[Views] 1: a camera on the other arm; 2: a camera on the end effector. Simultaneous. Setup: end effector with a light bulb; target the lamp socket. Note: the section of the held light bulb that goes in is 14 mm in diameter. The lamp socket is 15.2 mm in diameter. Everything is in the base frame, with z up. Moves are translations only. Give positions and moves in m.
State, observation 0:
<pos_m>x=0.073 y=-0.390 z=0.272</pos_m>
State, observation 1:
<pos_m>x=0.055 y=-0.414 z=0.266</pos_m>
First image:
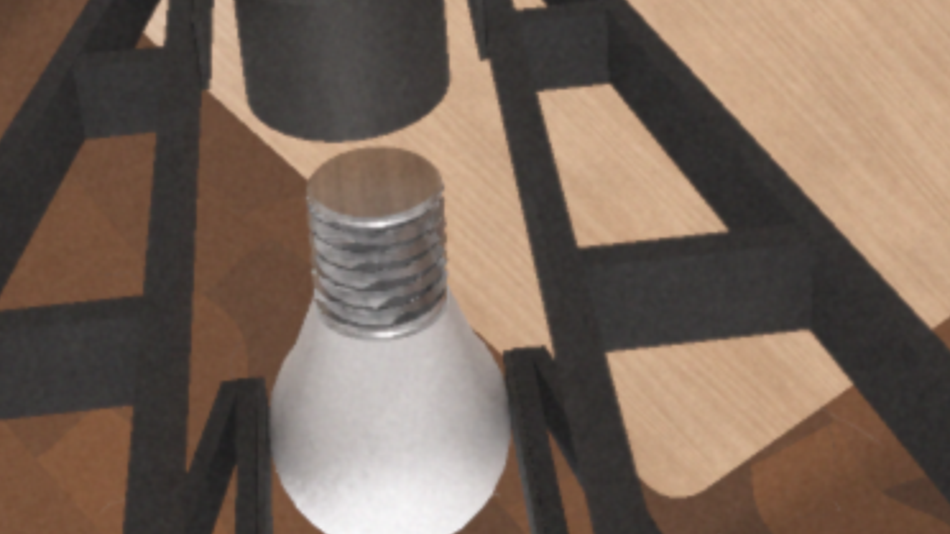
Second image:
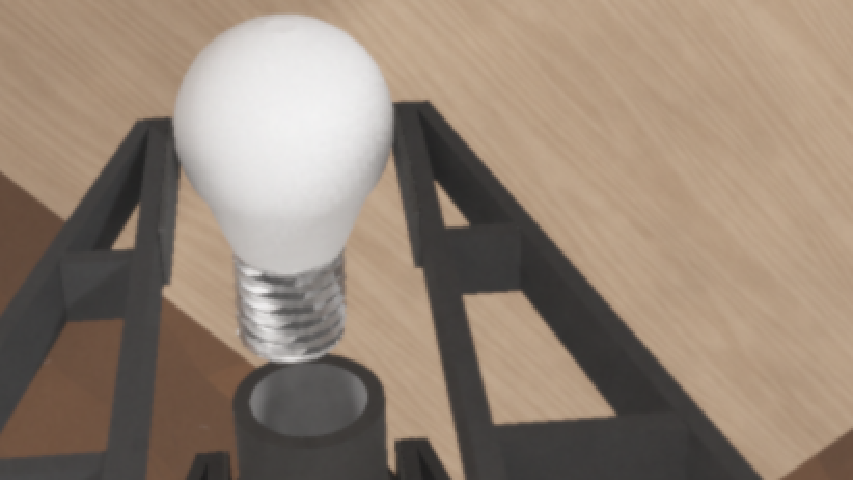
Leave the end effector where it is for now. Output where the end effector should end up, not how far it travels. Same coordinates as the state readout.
x=0.055 y=-0.414 z=0.266
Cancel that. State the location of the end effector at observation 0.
x=0.073 y=-0.390 z=0.272
